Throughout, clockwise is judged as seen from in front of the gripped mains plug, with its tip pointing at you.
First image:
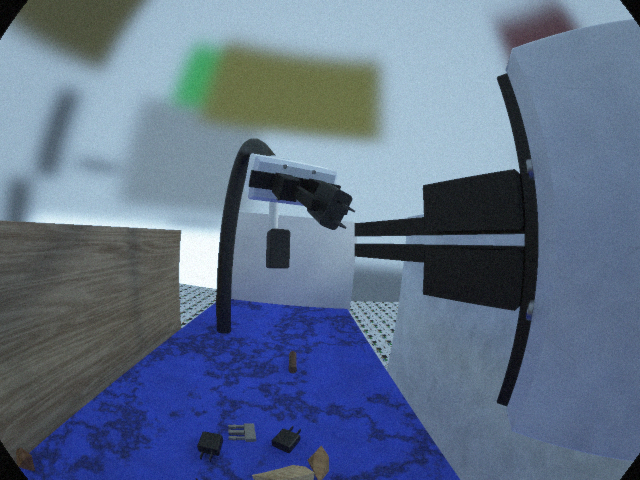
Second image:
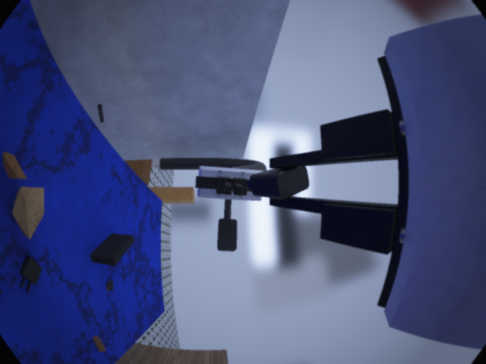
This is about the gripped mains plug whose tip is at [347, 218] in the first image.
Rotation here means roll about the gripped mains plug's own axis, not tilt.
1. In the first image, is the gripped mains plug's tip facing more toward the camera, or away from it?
toward
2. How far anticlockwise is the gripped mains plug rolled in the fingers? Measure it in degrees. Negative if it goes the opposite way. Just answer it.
-14
